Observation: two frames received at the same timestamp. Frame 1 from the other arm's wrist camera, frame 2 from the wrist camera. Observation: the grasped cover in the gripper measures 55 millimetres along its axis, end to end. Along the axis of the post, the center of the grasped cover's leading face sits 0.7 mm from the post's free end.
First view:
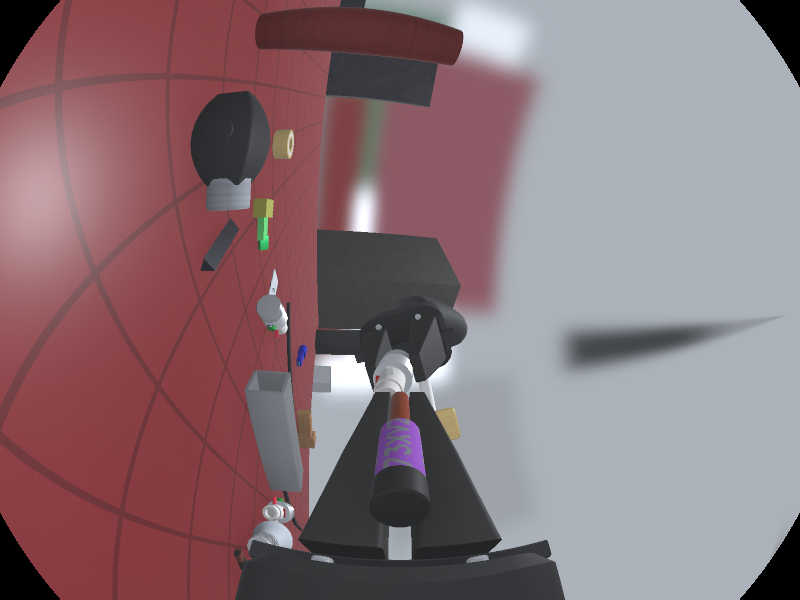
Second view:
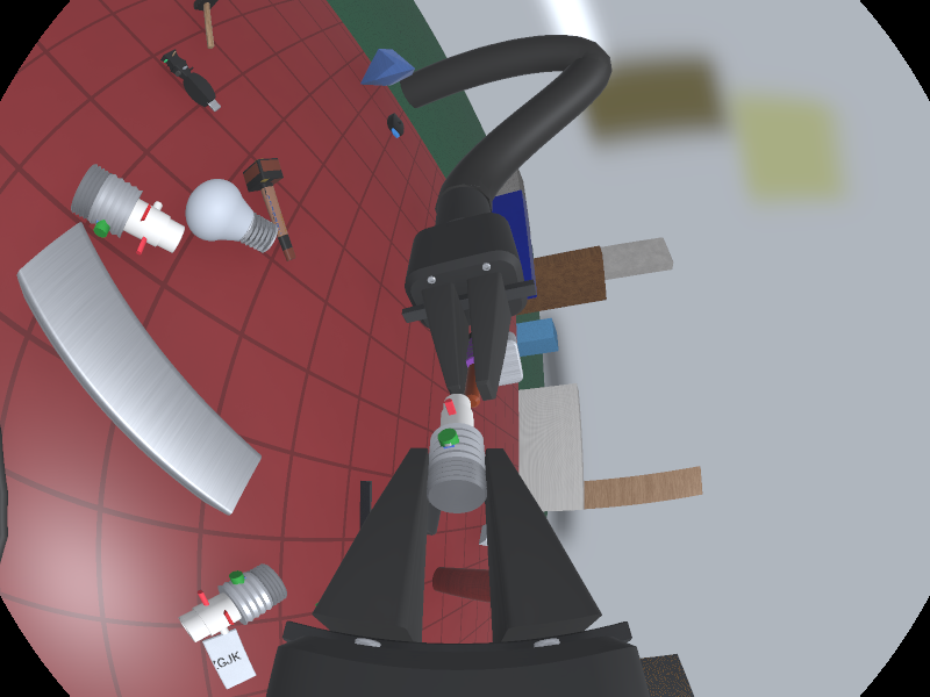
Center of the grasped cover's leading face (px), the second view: (457, 404)
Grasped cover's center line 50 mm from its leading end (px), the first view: (396, 367)
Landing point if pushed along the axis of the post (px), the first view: (385, 400)
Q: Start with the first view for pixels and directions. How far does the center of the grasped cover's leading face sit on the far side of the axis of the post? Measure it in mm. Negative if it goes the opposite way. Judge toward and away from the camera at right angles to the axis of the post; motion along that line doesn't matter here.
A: +1.7
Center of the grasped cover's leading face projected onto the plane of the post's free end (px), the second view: (457, 403)
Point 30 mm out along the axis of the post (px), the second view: (466, 447)
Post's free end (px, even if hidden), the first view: (399, 398)
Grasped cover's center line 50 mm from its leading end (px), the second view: (456, 486)
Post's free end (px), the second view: (471, 403)
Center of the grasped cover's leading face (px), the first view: (385, 399)
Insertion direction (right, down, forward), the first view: [0.00, 0.05, -1.00]
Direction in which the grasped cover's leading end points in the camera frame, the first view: [-0.09, 0.07, -0.99]
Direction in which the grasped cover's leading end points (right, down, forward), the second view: [-0.02, -0.44, 0.90]
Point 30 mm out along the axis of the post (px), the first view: (399, 377)
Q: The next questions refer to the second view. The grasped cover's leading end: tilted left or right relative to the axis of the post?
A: Left
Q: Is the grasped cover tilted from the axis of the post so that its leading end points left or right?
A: Left
